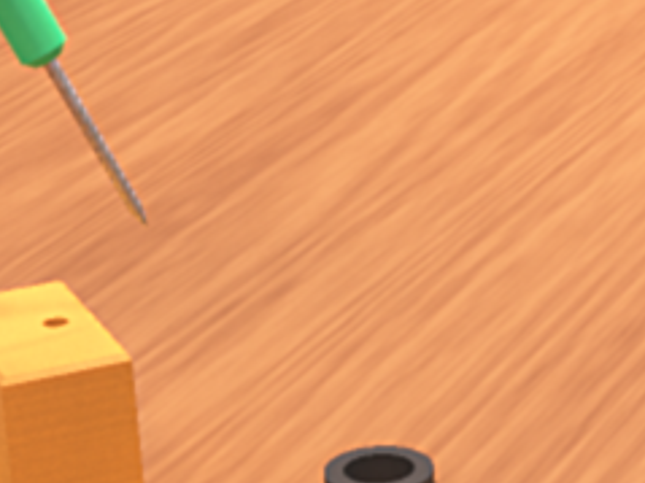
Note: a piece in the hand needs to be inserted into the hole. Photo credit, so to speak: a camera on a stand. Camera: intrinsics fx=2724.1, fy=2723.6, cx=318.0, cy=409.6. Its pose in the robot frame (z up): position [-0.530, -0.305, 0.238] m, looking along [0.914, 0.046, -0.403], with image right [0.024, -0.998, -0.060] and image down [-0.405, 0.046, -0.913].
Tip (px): (146, 226)
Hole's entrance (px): (55, 322)
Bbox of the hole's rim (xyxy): [41, 317, 69, 327]
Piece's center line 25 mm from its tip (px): (82, 117)
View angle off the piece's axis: 78.4°
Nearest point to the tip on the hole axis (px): (47, 250)
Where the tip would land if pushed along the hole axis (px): (153, 298)
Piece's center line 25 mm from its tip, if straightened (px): (135, 105)
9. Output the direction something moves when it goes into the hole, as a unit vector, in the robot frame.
[0.00, 0.00, -1.00]
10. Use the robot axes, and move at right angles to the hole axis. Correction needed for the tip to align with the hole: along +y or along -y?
+y
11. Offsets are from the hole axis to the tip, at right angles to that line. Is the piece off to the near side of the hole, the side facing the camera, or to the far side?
far
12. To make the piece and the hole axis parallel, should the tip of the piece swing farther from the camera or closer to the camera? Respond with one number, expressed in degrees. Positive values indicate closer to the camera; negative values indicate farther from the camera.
-7.3
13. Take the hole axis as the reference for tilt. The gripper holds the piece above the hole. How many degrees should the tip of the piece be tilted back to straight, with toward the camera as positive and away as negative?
-7.3°
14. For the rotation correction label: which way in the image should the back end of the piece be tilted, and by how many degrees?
Right, 24.7°
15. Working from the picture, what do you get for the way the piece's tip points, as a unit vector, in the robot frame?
[-0.06, -0.43, -0.90]
